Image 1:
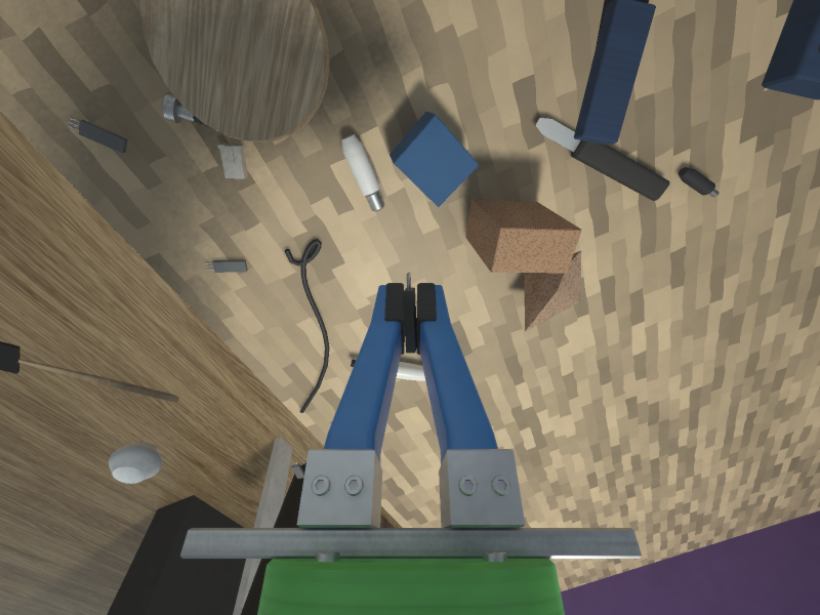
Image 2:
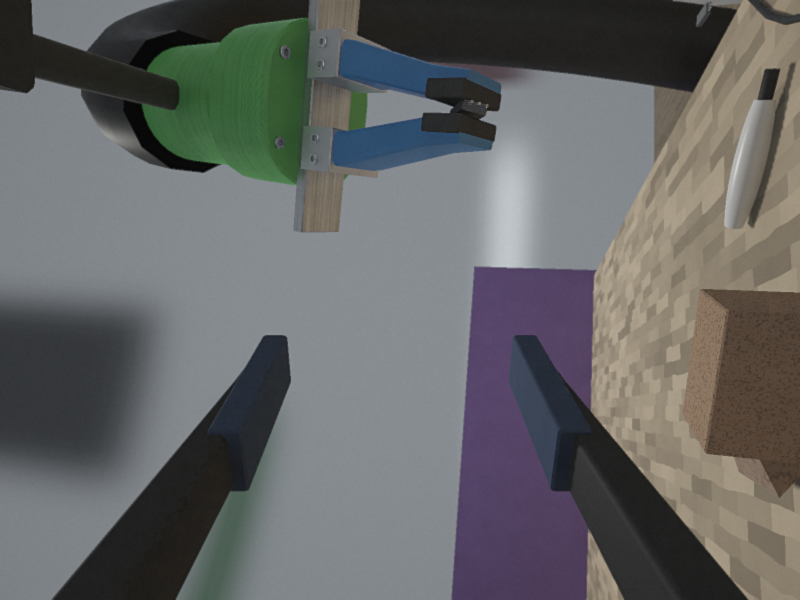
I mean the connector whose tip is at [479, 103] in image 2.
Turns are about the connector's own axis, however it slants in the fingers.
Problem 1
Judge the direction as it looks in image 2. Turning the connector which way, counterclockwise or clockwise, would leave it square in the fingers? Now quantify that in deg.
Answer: 6.6 deg counterclockwise
